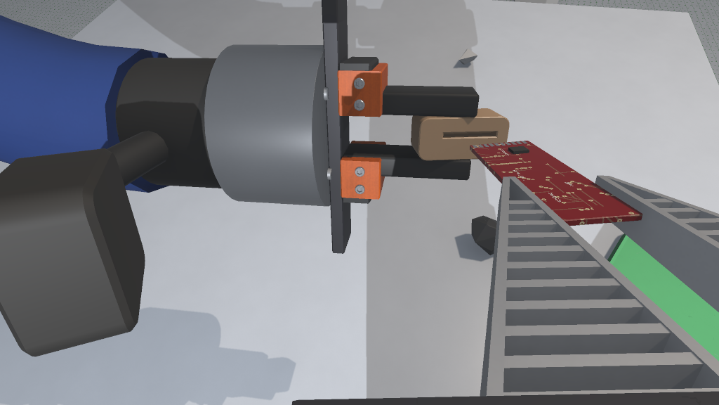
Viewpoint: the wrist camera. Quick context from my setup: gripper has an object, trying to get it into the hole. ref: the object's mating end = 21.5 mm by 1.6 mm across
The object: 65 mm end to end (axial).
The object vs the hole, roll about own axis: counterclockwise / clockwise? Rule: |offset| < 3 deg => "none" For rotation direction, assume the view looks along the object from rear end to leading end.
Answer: counterclockwise

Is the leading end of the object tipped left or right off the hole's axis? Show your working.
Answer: Leading end at (498, 144)
50 mm back along its center line: (560, 195)
If it were straight, that would be at (574, 201)
The difference has a component of 14.6 px left
At about 3.72 px/mm, that's 14.6 / 3.72 = 3.9 mm
Its rear end leans asin(3.9 / 50) = 4° that way, so its leading end points right
=> right

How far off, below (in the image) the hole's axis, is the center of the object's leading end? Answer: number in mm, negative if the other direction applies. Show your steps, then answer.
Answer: Leading end at (498, 144), hole at (470, 135)
Gap along the axis ≈ 12.8 mm
Pushed straight in, it lands at (486, 135)
Its miss has a component of 1.1 px toward the bottom of the picture
Scale that way ≈ 2.46 px/mm
Offset = 1.1 / 2.46 = 0.4 mm
=> +0.4

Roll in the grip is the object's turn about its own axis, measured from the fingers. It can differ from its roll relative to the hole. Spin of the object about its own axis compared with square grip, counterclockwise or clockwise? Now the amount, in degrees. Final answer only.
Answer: counterclockwise, 5 deg

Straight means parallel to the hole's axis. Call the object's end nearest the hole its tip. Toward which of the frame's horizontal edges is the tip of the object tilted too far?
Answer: Toward the bottom edge

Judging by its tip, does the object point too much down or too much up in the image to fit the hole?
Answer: down
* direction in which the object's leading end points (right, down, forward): [0.00, -0.40, 0.92]
